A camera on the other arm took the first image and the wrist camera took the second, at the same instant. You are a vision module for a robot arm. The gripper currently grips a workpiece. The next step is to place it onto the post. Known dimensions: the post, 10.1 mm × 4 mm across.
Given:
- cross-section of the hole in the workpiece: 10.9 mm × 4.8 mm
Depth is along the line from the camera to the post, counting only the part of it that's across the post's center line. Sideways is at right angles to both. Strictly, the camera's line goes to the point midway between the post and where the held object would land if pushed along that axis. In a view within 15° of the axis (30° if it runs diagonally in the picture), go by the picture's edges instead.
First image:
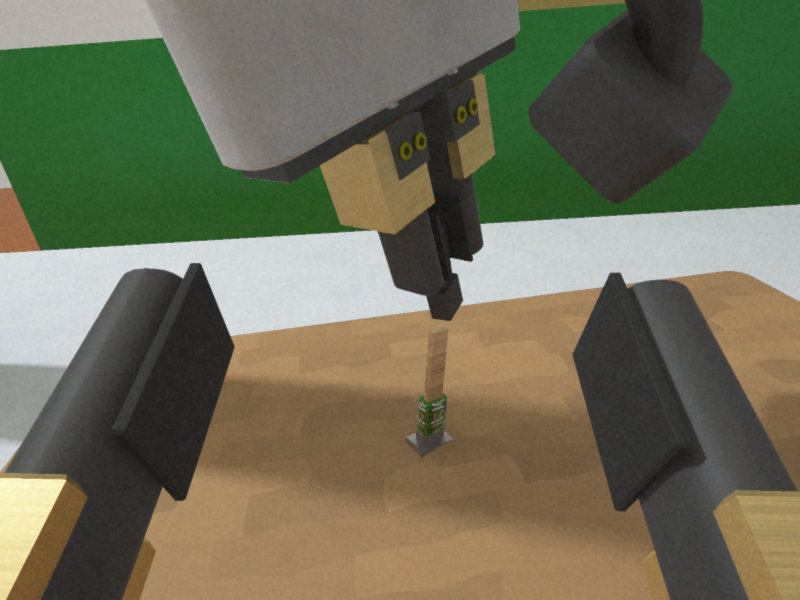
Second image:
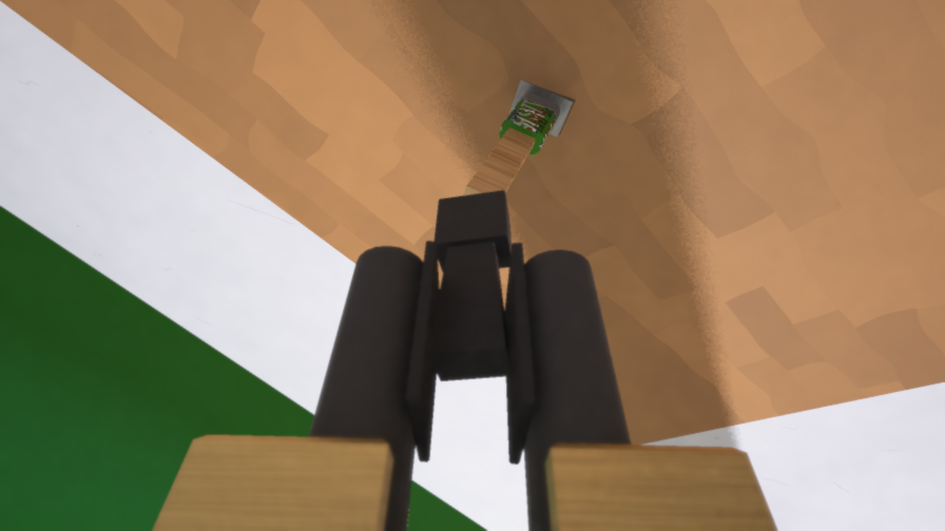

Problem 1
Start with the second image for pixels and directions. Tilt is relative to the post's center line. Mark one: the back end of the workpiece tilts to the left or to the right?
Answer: right
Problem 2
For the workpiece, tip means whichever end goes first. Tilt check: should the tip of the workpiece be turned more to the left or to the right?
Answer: right
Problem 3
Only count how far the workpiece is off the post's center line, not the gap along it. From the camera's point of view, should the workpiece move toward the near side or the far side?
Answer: Toward the far side.
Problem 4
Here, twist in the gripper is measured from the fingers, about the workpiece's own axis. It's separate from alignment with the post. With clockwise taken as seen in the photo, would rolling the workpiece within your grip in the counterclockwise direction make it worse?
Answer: Yes
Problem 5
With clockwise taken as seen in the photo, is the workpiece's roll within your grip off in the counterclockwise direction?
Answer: Yes
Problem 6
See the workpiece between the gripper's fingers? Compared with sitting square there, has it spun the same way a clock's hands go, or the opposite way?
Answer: It has spun the opposite way to a clock's hands, by 11°.
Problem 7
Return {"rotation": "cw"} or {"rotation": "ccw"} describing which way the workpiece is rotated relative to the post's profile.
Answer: {"rotation": "ccw"}
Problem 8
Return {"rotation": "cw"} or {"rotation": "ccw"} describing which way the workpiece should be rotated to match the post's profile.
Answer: {"rotation": "cw"}
